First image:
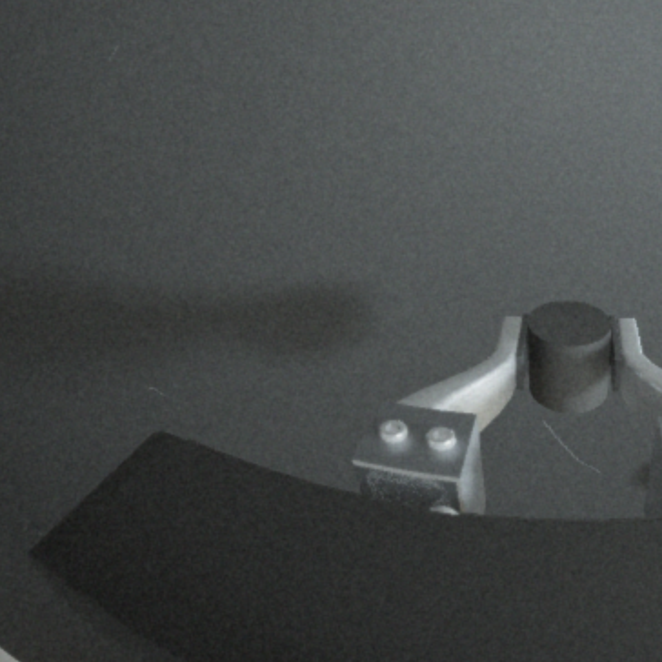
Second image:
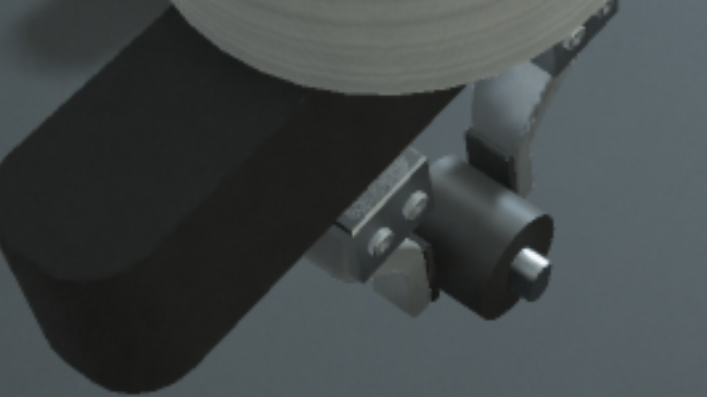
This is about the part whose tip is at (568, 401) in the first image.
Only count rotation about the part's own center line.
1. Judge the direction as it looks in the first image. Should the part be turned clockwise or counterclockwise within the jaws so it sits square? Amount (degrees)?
17 deg clockwise
